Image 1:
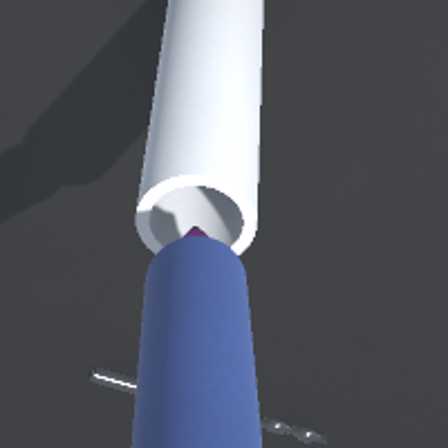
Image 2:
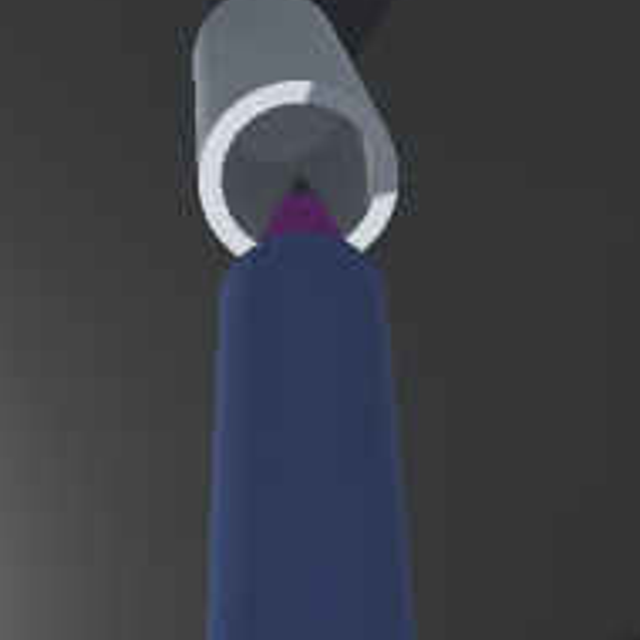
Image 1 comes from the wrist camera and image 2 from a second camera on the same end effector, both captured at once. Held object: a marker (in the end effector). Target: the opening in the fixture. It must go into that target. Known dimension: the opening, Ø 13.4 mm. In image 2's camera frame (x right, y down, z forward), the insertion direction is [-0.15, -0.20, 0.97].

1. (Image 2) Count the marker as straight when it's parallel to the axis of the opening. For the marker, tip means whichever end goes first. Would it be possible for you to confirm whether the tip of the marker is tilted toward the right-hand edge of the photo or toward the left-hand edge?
It is tilted toward the right-hand edge.
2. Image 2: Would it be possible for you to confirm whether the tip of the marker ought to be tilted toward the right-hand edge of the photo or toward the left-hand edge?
It ought to be tilted toward the left-hand edge.
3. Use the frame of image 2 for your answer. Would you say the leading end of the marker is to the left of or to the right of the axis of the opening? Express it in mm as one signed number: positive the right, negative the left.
0
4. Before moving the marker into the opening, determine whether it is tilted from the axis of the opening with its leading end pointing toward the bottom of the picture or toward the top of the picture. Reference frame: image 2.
Up
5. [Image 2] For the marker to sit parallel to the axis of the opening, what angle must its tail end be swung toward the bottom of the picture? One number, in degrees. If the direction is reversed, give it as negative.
-20
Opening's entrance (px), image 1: (196, 222)
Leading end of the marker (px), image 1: (195, 230)
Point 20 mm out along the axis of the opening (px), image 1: (186, 331)
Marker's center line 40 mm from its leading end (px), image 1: (196, 380)
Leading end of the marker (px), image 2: (300, 183)
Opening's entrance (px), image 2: (299, 178)
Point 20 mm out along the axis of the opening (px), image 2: (315, 238)
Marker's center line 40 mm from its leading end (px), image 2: (308, 508)
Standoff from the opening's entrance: 2 mm
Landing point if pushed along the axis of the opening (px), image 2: (299, 178)
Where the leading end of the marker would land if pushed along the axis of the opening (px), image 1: (196, 222)
